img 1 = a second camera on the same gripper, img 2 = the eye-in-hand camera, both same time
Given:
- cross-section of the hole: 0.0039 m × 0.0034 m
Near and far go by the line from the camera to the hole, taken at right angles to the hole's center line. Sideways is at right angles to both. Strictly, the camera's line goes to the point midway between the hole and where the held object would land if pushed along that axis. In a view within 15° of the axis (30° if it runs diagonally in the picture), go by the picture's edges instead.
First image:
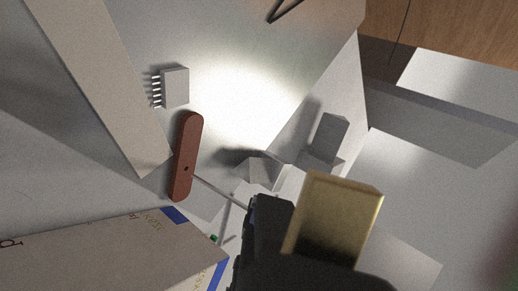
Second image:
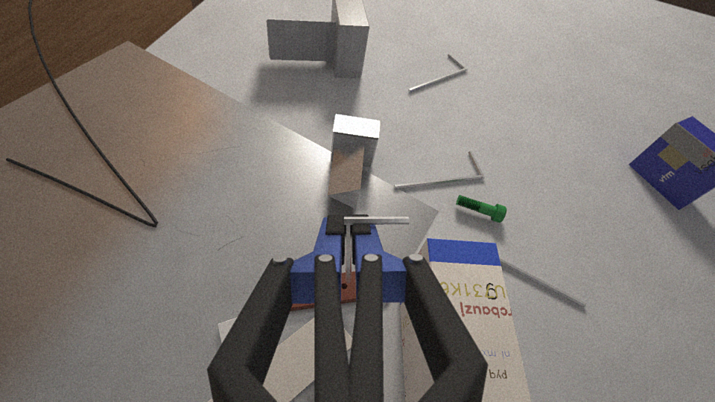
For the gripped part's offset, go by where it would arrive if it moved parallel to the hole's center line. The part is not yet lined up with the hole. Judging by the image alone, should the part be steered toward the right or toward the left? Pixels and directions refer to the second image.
Toward the left

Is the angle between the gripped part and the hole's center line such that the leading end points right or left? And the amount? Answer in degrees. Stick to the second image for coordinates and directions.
right, 5.4°

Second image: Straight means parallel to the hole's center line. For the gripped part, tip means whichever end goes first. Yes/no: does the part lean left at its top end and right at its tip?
yes

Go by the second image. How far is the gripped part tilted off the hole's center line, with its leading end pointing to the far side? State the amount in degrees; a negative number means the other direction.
3.6

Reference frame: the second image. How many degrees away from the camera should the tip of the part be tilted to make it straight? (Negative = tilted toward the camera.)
-3.6°

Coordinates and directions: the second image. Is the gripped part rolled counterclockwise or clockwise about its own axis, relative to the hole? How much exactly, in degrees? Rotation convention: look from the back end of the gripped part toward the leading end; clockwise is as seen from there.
Unclear from this view: somewhere between 31.0° clockwise and 13.0° counterclockwise. A closer look or another angle would help.
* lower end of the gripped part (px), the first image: [192, 175]
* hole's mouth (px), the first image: [186, 168]
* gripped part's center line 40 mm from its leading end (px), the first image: [233, 200]
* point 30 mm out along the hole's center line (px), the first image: [215, 190]
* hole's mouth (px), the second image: [344, 286]
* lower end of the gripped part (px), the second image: [348, 280]
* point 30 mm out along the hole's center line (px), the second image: [349, 265]
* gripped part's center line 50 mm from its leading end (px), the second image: [348, 243]
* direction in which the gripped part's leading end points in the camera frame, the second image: [-0.02, 0.53, 0.85]
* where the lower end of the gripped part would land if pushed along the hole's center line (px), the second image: [347, 285]
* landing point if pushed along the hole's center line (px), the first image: [186, 170]
